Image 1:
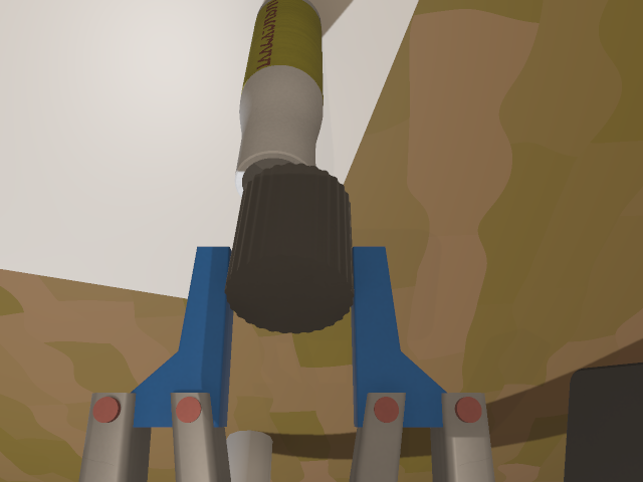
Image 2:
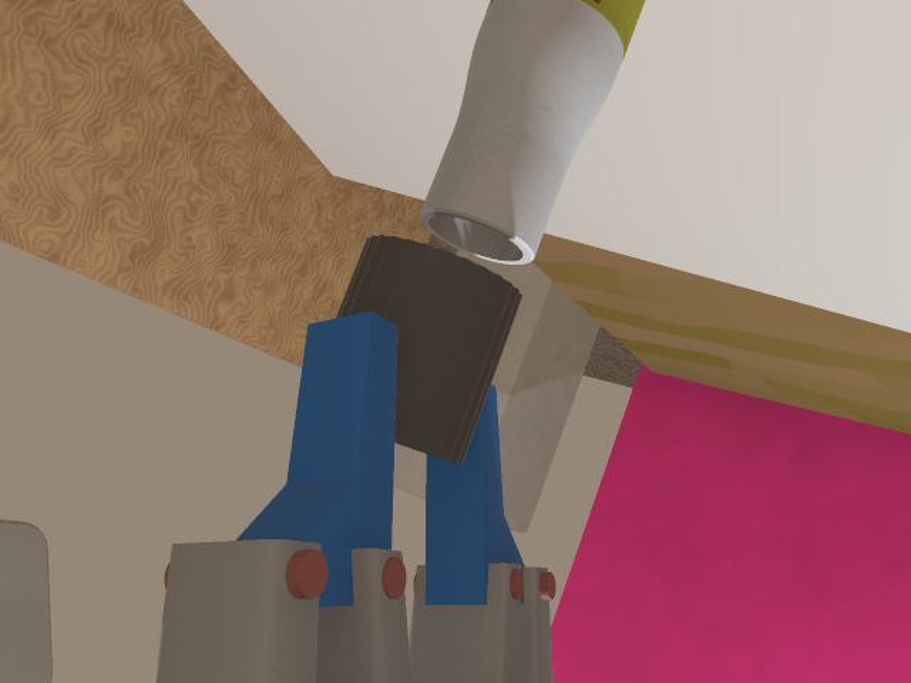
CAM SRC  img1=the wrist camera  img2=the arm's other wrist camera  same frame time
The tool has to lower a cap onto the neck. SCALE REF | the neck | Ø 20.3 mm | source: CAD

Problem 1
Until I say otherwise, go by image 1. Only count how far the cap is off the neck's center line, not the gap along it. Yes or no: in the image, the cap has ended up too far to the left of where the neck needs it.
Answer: No

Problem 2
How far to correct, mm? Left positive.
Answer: 5.4 mm
